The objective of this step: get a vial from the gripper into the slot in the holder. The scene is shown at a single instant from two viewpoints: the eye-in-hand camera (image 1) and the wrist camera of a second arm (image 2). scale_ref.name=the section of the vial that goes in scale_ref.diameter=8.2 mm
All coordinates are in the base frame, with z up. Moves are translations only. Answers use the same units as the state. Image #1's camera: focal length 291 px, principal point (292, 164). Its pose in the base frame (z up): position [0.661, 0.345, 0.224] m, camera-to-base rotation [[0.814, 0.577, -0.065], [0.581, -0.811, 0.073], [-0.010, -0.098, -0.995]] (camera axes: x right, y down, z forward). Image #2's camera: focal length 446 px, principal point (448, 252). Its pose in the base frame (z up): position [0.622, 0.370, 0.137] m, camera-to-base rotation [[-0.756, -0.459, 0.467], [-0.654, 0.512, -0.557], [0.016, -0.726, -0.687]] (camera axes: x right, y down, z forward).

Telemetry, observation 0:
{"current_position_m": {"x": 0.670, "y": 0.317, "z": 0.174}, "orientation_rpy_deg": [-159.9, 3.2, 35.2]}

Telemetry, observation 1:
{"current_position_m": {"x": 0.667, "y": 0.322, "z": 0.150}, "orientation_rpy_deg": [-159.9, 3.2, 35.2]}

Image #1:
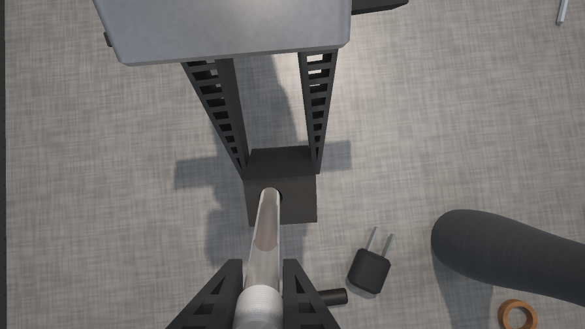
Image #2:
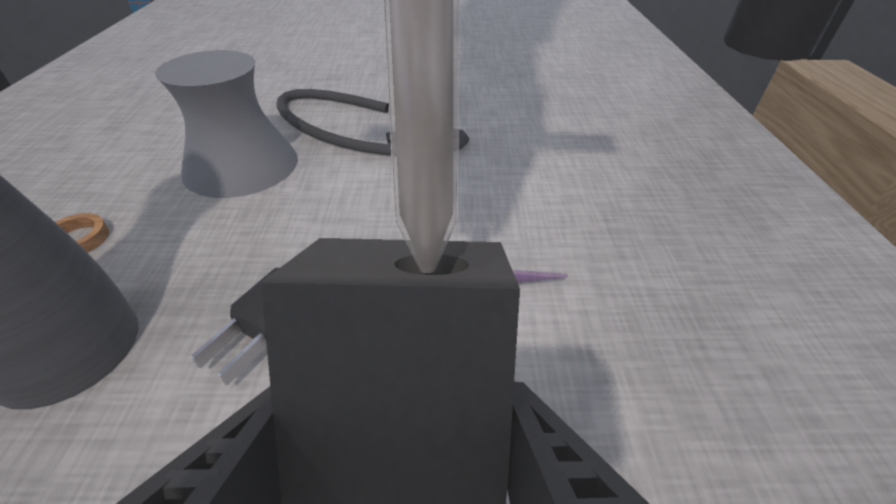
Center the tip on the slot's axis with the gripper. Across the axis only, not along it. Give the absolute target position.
{"x": 0.669, "y": 0.319, "z": 0.148}
